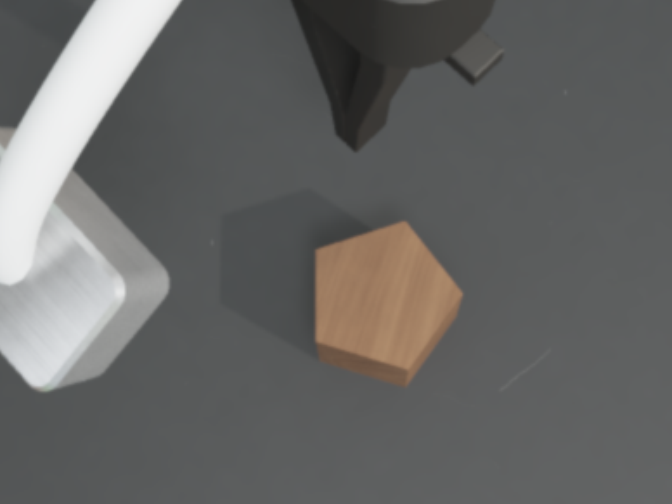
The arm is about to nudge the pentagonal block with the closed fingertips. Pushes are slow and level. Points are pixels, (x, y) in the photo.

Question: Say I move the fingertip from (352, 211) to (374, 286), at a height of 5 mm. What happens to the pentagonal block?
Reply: It slides along with almost no turn.
